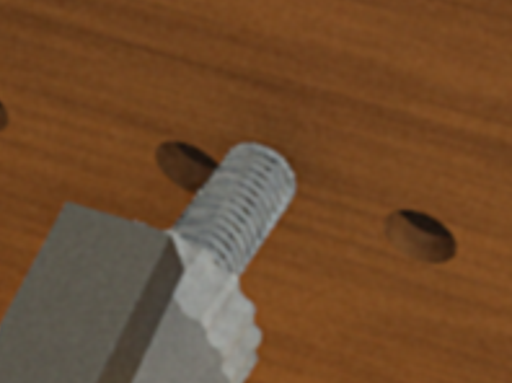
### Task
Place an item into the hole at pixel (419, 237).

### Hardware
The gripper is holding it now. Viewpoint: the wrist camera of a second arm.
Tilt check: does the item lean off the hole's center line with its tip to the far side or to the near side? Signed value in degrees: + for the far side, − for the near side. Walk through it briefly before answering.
If it were straight, the item would be seen about 55° from end-on
It's seen about 43° from end-on
Its back end leans 55 - 43 = 12° to the near side, so its tip points to the far side
=> 12

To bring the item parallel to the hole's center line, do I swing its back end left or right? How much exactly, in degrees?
4° right

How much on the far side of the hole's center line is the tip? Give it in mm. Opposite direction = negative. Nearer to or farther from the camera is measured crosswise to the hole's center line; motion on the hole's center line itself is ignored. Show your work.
Tip at (261, 175), hole at (419, 237)
Gap along the axis ≈ 4.0 mm
Pushed straight in, it lands at (271, 156)
Its miss has a component of 3.9 px to the near side
Scale that way ≈ 3.81 px/mm
Offset = 3.9 / 3.81 = 1.0 mm
=> -1.0
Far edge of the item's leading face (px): (249, 200)
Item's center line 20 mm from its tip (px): (204, 253)
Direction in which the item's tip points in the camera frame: [0.33, -0.68, 0.66]
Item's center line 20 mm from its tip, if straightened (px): (207, 275)
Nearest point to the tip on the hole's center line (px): (410, 256)
